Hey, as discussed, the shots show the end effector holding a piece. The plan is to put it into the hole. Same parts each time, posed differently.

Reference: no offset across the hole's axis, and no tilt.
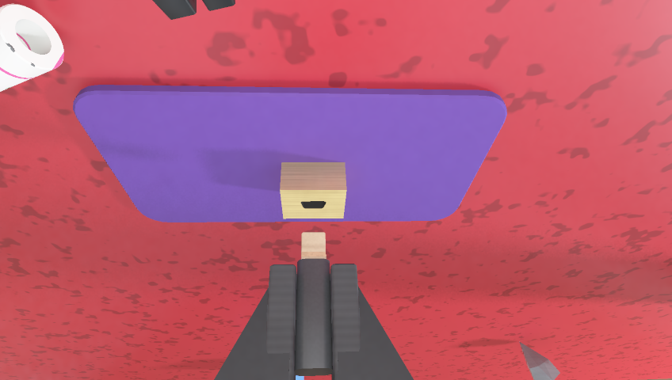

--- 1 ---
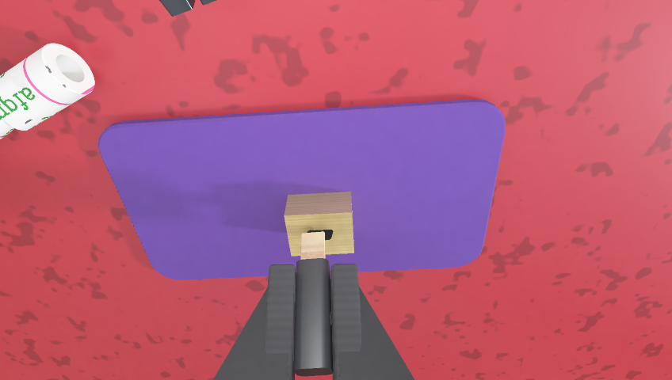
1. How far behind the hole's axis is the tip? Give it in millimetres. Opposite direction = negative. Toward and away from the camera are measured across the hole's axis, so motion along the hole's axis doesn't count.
-1.2
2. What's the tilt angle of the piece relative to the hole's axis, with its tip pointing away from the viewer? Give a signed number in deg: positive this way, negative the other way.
-20
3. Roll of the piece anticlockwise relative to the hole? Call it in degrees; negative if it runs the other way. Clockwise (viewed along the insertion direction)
2
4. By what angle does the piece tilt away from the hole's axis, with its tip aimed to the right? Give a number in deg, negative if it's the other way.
-4
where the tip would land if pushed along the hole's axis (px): (313, 232)
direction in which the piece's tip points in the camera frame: [-0.04, -0.81, 0.59]

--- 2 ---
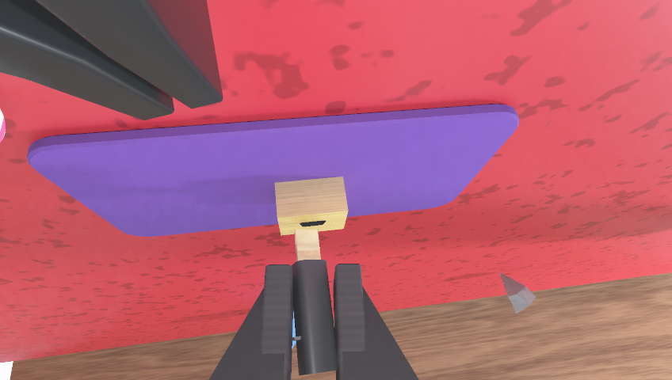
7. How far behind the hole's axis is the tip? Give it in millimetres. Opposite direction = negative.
-1.0
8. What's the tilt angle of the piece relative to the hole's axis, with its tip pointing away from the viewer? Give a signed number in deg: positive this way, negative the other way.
2
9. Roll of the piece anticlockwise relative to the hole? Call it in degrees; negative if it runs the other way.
-21
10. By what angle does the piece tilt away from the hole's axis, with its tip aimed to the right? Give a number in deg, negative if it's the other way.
0
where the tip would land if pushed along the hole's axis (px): (304, 223)
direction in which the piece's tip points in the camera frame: [-0.13, -0.90, 0.42]

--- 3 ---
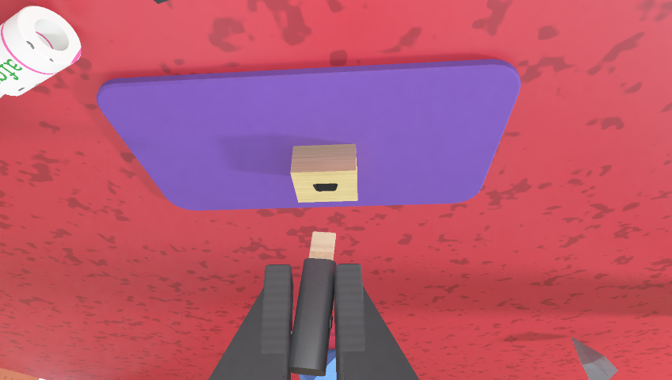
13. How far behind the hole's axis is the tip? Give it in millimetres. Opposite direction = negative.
2.6
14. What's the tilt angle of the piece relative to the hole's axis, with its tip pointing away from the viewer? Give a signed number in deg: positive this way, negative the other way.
-1
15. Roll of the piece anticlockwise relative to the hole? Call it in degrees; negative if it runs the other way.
0
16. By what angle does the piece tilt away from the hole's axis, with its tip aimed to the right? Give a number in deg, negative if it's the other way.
5
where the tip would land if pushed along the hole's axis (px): (326, 191)
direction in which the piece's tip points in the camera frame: [0.10, -0.81, 0.57]

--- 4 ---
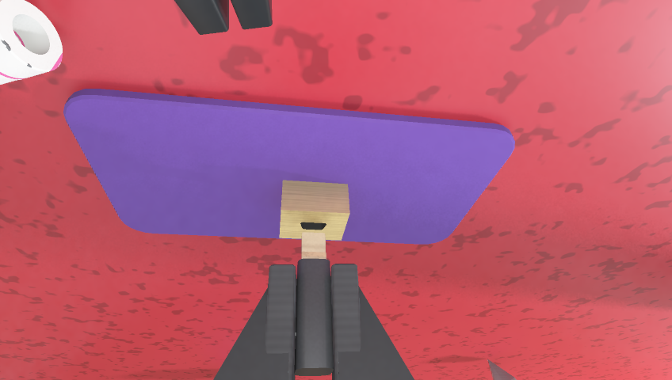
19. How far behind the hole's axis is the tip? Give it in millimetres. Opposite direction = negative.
-0.3
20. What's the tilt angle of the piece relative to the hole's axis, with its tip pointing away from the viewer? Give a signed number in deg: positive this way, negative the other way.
0
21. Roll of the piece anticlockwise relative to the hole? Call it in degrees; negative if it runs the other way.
0
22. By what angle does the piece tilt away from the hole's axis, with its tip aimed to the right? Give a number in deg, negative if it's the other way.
0
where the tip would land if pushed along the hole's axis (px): (313, 225)
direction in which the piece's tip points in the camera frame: [-0.04, -0.80, 0.60]

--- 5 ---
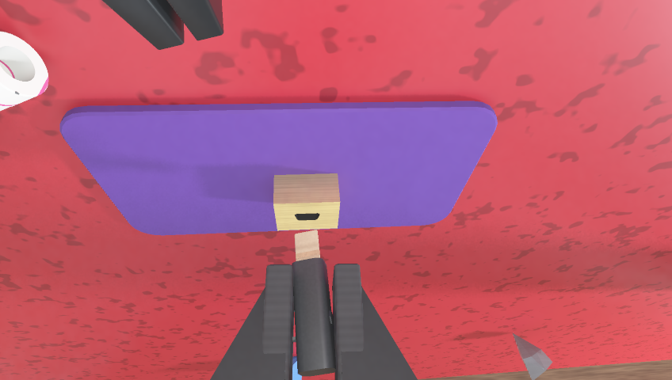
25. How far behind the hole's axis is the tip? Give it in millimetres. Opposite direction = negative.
-3.4
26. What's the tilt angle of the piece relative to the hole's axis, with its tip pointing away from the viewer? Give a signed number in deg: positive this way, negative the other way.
-1
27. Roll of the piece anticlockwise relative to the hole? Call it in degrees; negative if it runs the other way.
14
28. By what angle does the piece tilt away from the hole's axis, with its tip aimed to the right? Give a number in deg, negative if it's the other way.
-3
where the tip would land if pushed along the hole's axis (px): (306, 211)
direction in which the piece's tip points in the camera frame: [-0.11, -0.83, 0.55]

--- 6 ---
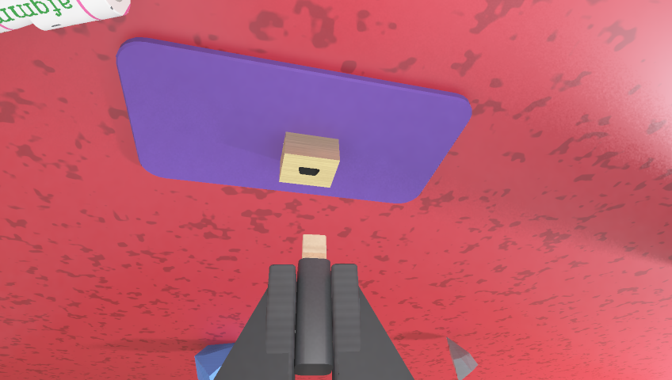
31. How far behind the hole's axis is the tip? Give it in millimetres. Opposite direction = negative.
-8.9
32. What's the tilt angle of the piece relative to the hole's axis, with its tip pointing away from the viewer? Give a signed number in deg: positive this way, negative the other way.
4
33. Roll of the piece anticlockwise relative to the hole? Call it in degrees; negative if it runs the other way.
6
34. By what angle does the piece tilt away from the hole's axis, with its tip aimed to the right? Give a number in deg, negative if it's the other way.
1
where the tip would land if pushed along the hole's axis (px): (313, 156)
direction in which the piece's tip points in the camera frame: [-0.03, -0.74, 0.67]

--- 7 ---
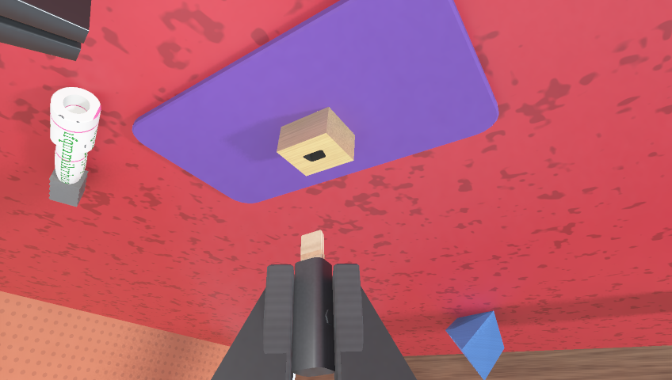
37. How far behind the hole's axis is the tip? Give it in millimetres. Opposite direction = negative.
2.4
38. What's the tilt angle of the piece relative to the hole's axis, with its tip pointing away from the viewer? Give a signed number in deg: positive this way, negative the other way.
5
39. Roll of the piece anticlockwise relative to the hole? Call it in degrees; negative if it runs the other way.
-5
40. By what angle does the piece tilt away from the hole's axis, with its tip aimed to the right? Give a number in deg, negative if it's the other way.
-5
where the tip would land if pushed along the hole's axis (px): (321, 160)
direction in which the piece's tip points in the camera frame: [-0.04, -0.81, 0.59]
